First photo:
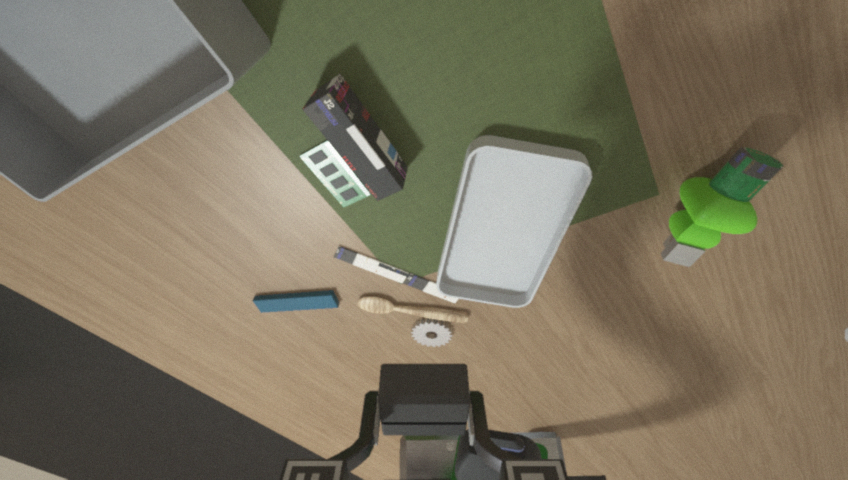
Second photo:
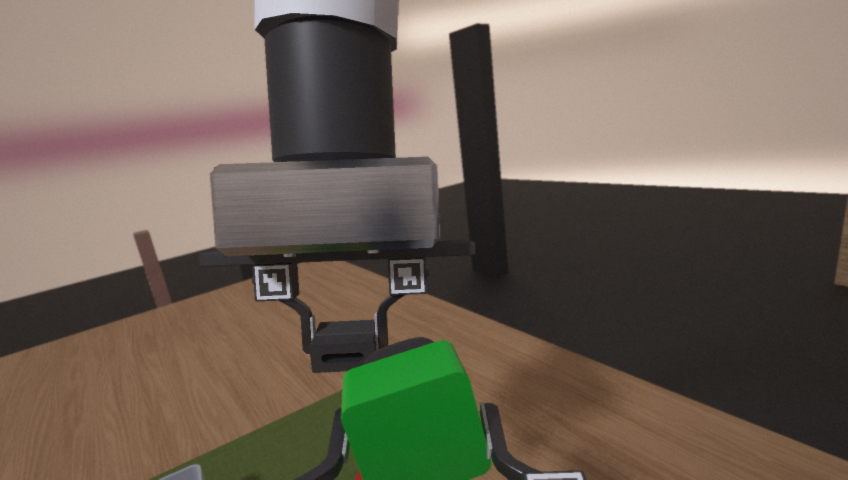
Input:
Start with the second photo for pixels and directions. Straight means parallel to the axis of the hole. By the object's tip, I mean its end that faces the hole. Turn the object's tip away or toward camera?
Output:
toward
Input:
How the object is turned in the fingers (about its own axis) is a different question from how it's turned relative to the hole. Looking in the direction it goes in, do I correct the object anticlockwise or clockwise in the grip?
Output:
clockwise
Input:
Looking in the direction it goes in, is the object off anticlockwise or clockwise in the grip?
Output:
anticlockwise
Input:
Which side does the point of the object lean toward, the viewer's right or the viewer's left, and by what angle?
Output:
The viewer's left, 6.6°
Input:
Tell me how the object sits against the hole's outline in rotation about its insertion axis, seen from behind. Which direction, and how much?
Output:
Counterclockwise, 12.6 degrees
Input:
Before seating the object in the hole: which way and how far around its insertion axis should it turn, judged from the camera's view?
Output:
clockwise 12.6°
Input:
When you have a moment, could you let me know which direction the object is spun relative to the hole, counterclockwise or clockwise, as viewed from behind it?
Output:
Counterclockwise
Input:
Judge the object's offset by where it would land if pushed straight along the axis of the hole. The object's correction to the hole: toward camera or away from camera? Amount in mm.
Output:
Away from camera, 11.0 mm.
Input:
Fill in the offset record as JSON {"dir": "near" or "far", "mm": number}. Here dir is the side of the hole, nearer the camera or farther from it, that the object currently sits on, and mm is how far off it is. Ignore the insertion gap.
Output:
{"dir": "near", "mm": 11.0}
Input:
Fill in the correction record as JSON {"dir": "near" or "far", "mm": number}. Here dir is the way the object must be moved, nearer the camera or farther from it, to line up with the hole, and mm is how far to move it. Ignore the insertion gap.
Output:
{"dir": "far", "mm": 11.0}
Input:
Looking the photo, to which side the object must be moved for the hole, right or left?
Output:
Left
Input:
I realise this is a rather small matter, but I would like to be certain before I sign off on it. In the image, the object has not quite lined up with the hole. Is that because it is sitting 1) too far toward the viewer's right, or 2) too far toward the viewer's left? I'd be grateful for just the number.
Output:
1
